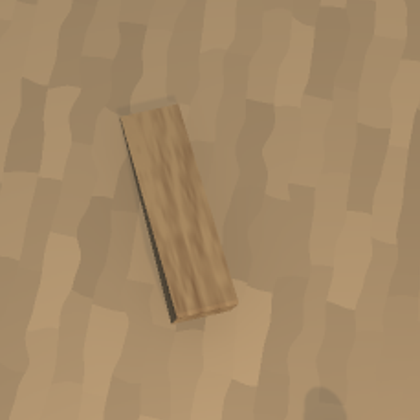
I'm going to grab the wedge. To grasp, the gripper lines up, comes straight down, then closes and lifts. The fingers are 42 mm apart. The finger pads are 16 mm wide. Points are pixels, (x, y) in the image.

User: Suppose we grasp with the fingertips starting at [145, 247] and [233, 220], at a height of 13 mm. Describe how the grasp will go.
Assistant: It's held firmly, and lifts cleanly.
